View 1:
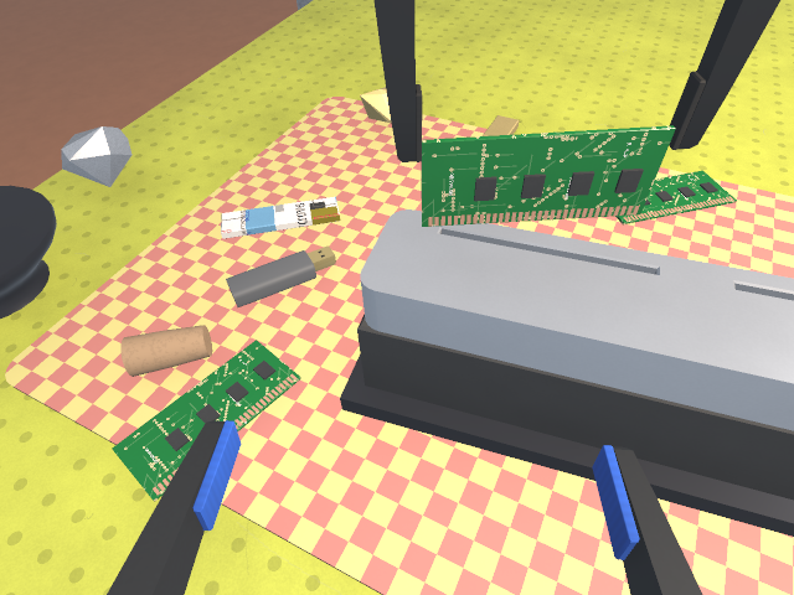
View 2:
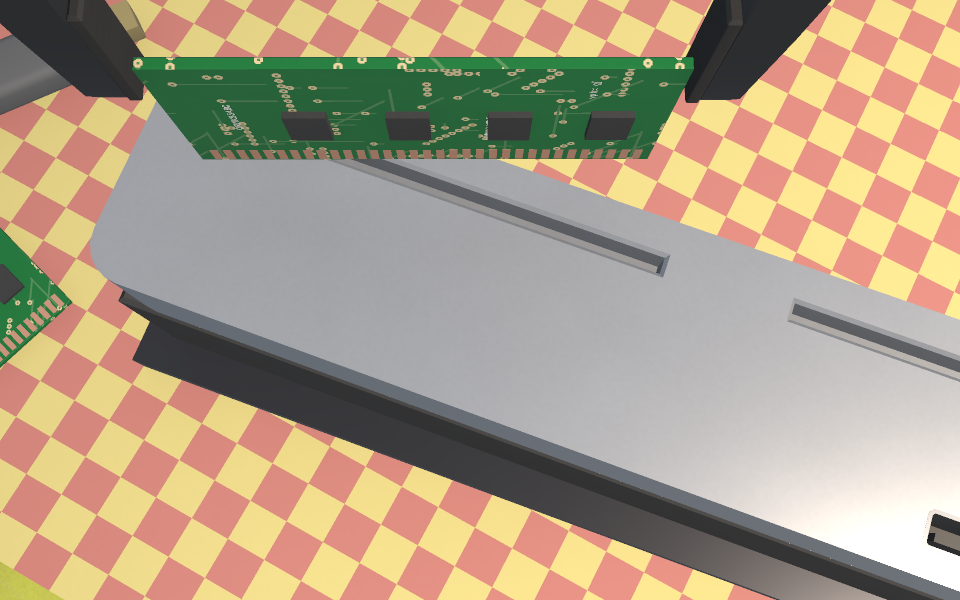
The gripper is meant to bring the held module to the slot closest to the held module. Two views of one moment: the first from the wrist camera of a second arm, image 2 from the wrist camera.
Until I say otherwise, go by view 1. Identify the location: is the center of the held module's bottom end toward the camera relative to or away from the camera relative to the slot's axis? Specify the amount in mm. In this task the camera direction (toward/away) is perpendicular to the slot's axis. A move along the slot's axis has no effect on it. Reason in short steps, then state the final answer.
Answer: View 1: lower end at (530,219), slot at (543,249)
View 2: lower end at (425,154), slot at (462,194)
Let g be the gap along the axis, d the offset away from view 1's camera, and s the offset to the right in view 1
s ≈ -6.2 mm
In view 1 it looks 8.1 mm out along the axis: 0.76 g + 0.65 d + 0.02 s = 8.1
In view 2 it looks 6.1 mm out along the axis: 0.35 g + 0.88 d - 0.32 s = 6.1
Solving: g = 10.3 mm, d = 0.6 mm
=> Away, 0.6 mm
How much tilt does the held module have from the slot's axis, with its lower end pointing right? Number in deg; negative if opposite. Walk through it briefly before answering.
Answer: Lower end at (530,219)
30 mm back along its center line: (547,134)
If it were straight, that would be at (548,132)
The difference has a component of 0.5 px left
At about 3.78 px/mm, that's 0.5 / 3.78 = 0.1 mm
Its upper end leans asin(0.1 / 30) = 0° that way
=> 0
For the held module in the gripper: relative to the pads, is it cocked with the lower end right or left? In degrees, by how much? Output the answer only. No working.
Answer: Right, 1 deg
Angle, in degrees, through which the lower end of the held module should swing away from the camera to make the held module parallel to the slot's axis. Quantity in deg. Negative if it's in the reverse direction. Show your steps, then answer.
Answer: Lower end at (530,219)
30 mm back along its center line: (547,134)
If it were straight, that would be at (548,132)
The difference has a component of 1.5 px toward the camera
At about 1.94 px/mm, that's 1.5 / 1.94 = 0.8 mm
Its upper end leans asin(0.8 / 30) = 2° that way, so its lower end points away from the camera
=> -2
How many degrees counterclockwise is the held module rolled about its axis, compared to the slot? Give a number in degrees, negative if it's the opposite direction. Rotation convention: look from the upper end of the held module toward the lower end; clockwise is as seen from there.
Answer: 20
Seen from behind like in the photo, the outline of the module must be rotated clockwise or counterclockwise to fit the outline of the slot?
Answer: clockwise
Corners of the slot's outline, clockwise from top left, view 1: (441,227), (657,267), (657,273), (439,232)
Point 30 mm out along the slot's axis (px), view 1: (563,170)
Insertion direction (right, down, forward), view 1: [0.03, 0.66, 0.75]
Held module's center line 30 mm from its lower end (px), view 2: (413,62)
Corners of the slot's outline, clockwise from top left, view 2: (270,118), (665,256), (659,272), (263,133)
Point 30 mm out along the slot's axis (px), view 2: (462,115)
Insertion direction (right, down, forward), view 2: [-0.02, 0.23, 0.97]
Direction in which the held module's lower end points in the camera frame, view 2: [-0.01, 0.21, 0.98]
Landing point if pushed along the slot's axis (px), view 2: (428,179)
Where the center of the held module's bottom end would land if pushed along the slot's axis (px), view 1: (525,244)
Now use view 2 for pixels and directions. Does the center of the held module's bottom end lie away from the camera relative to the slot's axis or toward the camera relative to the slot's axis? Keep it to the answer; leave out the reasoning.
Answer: Away
